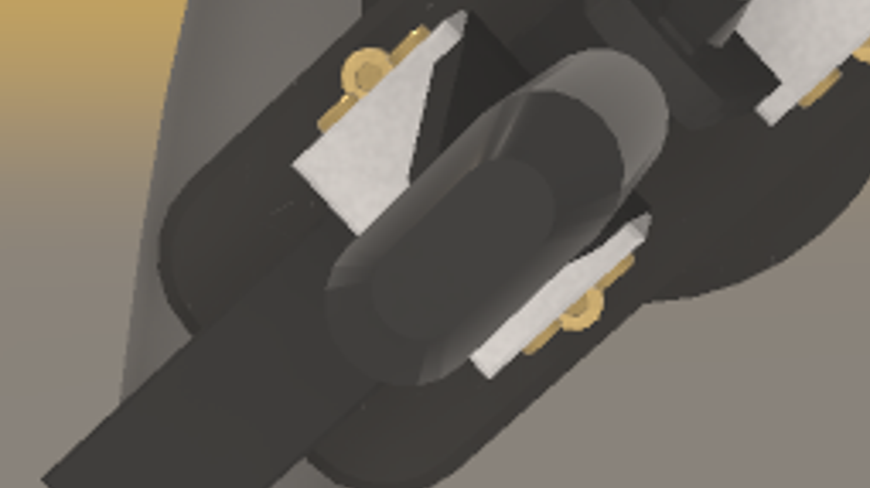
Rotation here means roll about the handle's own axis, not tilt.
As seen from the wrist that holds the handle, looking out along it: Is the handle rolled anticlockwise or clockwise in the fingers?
Clockwise
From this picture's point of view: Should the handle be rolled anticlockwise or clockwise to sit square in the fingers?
Clockwise
